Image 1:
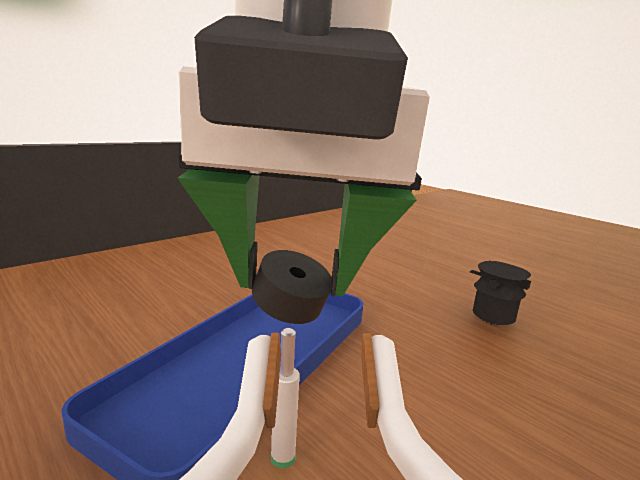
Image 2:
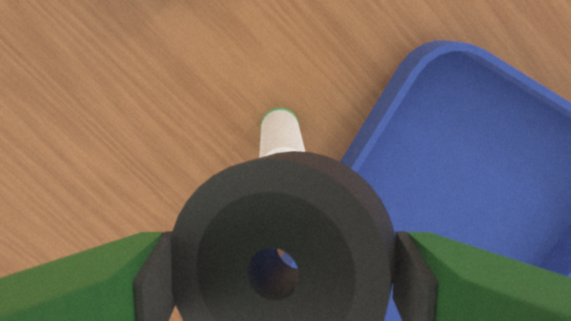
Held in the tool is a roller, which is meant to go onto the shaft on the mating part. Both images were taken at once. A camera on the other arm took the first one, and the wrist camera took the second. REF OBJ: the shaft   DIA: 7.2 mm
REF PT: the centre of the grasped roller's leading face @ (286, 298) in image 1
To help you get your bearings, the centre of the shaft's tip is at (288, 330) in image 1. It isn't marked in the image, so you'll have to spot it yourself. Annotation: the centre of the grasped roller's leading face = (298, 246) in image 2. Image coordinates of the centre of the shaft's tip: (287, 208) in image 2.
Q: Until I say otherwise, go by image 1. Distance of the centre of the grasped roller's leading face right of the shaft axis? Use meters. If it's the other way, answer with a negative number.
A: -0.0014

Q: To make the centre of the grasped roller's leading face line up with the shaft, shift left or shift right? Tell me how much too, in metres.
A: 0.0014 m right

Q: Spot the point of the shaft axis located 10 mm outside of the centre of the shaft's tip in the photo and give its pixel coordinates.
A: (289, 313)

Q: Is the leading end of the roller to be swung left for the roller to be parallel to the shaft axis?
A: no

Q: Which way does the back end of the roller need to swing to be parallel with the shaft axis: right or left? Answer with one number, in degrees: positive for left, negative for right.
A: 16

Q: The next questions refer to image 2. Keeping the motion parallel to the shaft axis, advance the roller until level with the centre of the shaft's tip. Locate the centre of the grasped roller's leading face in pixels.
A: (294, 211)

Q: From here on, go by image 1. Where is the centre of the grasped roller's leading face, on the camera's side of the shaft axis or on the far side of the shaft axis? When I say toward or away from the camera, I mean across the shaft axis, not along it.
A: far side

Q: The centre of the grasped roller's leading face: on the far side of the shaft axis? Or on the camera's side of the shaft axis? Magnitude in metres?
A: 0.0009 m to the far side

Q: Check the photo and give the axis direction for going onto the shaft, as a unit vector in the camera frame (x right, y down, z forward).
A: [-0.06, 0.94, 0.32]

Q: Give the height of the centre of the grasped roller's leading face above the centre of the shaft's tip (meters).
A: 0.0173

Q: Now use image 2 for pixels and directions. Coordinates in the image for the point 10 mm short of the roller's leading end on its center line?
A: (284, 262)

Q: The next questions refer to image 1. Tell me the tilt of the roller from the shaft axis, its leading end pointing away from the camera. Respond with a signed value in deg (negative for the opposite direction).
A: 12

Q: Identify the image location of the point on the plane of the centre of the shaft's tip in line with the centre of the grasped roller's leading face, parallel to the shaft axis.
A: (285, 329)

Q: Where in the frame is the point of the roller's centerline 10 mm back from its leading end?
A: (293, 283)
